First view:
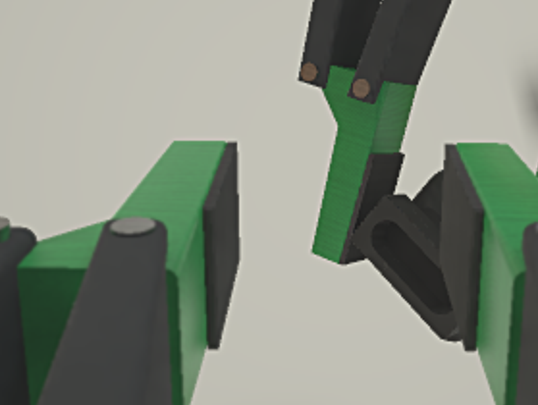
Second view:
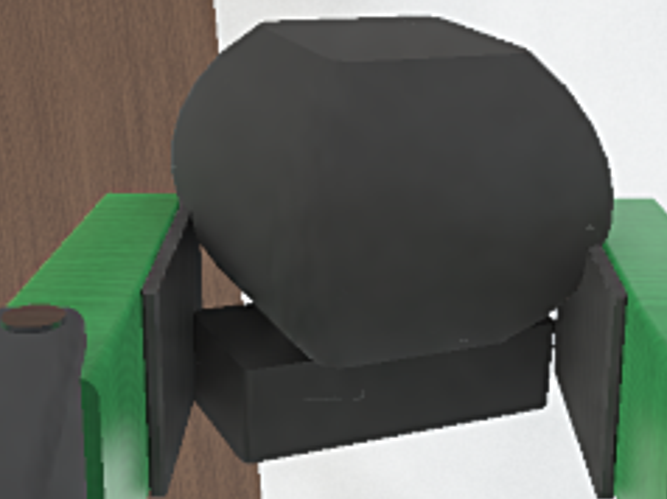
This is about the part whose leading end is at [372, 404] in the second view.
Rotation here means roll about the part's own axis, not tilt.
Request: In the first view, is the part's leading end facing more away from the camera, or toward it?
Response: Toward
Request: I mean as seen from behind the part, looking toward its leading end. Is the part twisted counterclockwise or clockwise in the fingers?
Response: Counterclockwise
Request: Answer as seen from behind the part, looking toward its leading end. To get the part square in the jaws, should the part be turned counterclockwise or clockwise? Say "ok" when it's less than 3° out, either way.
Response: Clockwise
